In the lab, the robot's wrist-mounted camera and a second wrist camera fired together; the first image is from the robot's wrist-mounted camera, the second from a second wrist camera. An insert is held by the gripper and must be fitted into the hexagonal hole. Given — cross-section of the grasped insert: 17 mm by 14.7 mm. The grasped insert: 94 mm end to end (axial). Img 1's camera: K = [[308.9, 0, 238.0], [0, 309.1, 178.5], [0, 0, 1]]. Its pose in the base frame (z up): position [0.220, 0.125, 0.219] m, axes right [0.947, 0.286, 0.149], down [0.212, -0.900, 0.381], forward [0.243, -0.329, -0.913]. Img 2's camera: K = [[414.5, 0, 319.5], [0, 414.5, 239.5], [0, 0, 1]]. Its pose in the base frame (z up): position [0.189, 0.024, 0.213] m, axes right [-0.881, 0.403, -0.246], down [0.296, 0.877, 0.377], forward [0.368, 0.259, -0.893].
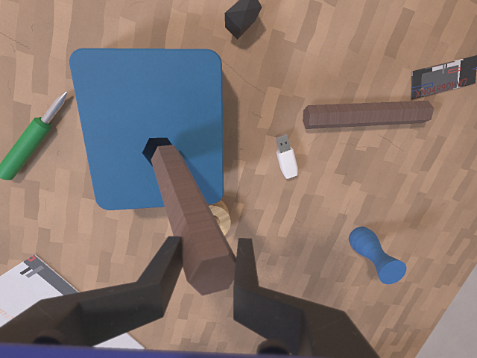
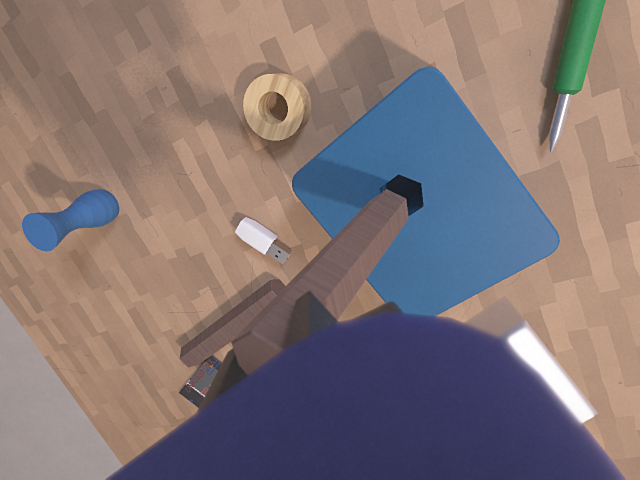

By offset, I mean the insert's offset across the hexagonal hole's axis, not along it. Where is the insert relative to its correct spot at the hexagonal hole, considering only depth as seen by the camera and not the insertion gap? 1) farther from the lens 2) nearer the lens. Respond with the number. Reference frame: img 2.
1

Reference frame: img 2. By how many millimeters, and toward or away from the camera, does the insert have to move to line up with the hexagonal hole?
3.1 mm toward the camera.

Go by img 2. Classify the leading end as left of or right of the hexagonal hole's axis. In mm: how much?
3.3 mm left

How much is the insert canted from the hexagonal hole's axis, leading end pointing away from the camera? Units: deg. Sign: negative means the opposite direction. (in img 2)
-7

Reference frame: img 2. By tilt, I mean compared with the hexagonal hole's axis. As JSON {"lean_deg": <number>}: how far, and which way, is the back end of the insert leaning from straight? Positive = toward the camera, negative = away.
{"lean_deg": -7}

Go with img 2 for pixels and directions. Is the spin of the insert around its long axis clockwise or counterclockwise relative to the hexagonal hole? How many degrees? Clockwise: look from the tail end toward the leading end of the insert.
0°
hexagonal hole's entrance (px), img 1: (159,152)
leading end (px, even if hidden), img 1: (166,157)
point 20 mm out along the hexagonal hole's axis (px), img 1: (156,163)
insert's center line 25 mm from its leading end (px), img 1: (174,176)
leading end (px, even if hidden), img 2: (389,208)
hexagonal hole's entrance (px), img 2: (401,197)
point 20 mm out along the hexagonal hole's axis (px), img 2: (397,212)
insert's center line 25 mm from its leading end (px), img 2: (368,234)
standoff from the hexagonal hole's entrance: 8.9 mm
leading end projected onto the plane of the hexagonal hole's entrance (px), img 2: (391,202)
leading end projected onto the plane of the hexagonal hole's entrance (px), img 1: (167,152)

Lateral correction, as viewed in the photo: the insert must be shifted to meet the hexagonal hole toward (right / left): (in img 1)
Left

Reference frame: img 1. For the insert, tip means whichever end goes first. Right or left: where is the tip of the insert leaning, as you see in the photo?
left

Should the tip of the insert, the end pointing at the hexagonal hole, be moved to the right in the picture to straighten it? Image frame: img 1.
Yes
